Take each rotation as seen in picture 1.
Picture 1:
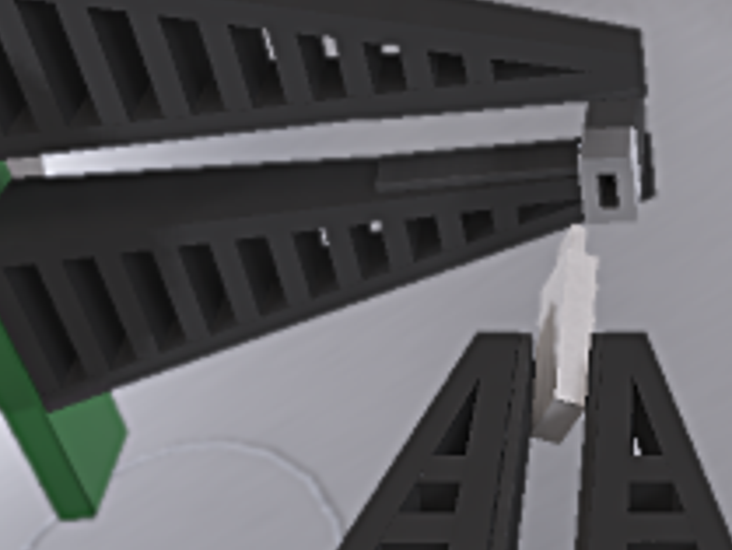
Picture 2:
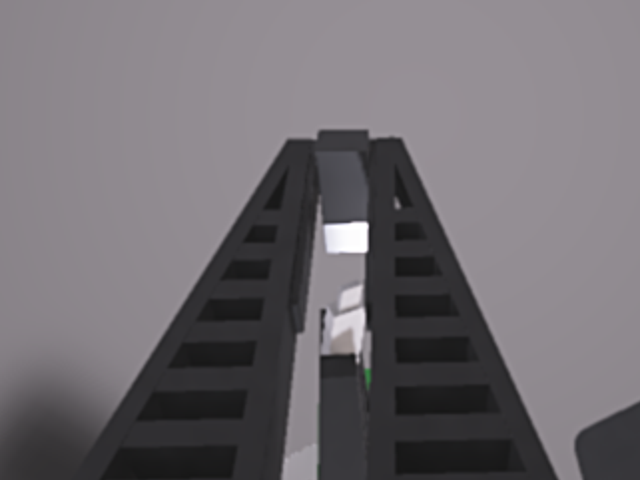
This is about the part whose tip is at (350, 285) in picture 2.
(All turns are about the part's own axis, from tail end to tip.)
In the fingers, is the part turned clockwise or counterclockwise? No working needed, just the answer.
clockwise
